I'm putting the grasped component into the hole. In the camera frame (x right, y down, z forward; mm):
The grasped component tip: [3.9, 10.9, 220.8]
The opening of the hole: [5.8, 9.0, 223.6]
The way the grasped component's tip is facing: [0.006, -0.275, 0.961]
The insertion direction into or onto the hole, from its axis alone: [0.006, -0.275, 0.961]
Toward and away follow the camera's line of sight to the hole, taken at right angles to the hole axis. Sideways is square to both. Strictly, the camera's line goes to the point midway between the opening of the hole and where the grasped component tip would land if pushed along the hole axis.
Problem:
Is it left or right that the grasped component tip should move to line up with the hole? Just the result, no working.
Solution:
right

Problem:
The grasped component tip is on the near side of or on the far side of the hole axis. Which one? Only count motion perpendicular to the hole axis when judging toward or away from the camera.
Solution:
far side

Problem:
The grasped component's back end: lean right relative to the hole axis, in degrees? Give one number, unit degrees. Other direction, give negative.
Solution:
0

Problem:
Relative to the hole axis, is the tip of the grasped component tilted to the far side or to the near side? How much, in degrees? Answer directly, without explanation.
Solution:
0 deg
